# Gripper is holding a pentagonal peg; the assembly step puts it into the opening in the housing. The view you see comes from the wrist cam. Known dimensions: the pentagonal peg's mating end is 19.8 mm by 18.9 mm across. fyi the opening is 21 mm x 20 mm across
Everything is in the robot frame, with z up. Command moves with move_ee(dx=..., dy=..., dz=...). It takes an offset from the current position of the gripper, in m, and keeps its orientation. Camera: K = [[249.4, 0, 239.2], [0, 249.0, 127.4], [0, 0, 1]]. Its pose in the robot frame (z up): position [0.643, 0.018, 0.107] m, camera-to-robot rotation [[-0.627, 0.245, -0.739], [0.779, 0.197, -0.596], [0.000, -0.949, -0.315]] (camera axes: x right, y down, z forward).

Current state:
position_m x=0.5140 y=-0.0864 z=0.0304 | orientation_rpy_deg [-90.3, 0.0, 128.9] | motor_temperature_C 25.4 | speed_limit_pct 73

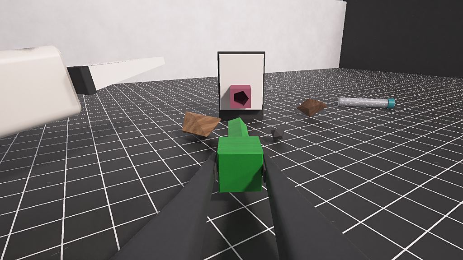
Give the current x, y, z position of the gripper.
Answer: x=0.5140 y=-0.0864 z=0.0304
